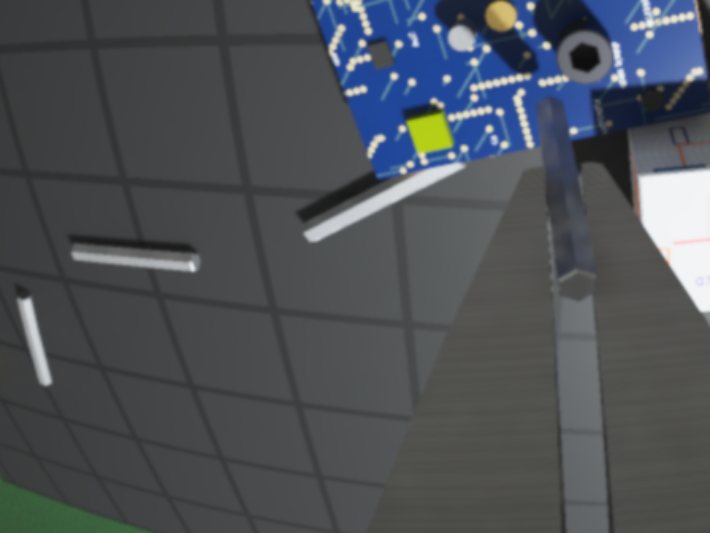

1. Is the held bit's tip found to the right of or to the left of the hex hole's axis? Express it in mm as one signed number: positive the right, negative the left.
-7.8

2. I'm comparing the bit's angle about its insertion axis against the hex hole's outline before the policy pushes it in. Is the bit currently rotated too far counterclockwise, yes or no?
No.

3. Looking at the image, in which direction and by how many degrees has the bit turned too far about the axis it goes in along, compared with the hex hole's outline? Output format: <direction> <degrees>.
clockwise 8.9

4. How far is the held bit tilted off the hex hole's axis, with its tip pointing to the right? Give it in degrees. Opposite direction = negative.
-6.2

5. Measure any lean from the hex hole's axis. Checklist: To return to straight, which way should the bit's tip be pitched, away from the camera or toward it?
The tip should be pitched 5.5° away from the camera.

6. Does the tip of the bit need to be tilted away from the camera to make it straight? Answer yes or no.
yes

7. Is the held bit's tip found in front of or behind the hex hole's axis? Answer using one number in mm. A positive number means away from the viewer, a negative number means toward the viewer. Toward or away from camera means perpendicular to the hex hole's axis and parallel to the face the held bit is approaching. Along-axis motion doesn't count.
12.3

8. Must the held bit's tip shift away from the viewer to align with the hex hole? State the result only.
No
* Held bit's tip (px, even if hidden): [549, 108]
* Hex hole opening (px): [584, 57]
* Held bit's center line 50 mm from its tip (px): [572, 249]
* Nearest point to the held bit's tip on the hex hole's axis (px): [584, 58]
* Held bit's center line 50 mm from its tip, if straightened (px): [540, 226]
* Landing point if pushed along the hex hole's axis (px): [549, 107]
